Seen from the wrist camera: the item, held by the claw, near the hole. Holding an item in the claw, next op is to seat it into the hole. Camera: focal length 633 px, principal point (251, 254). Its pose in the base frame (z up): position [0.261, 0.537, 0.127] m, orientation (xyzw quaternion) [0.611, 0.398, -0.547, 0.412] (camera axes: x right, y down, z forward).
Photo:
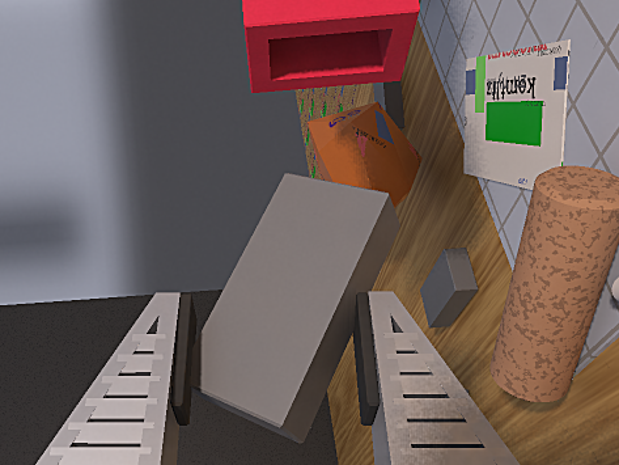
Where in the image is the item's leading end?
(343, 197)

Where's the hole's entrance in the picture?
(328, 55)

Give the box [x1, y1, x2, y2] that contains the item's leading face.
[288, 173, 398, 222]

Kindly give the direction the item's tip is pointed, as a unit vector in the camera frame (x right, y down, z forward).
[0.44, -0.84, 0.31]

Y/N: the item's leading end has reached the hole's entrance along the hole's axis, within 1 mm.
No

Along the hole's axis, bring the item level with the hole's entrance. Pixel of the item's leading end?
(326, 56)

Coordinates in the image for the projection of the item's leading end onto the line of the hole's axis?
(345, 197)

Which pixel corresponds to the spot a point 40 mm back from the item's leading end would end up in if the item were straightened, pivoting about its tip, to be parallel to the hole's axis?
(366, 394)

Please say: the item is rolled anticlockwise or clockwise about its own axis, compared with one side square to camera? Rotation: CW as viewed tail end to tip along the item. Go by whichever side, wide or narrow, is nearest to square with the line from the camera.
Anticlockwise

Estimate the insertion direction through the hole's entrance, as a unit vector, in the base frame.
[-1.00, 0.00, -0.03]

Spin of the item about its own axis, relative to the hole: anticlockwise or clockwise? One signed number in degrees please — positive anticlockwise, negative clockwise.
21

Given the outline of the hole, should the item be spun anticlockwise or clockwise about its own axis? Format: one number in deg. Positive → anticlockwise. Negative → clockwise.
-21

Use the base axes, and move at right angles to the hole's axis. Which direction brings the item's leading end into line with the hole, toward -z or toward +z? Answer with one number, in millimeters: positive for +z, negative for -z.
0

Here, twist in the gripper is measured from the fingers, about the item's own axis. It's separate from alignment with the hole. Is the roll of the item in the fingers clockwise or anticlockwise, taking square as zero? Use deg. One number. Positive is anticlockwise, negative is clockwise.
22

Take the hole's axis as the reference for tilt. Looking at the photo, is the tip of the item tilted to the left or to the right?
To the right.

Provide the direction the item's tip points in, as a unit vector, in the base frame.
[-0.86, 0.02, -0.52]
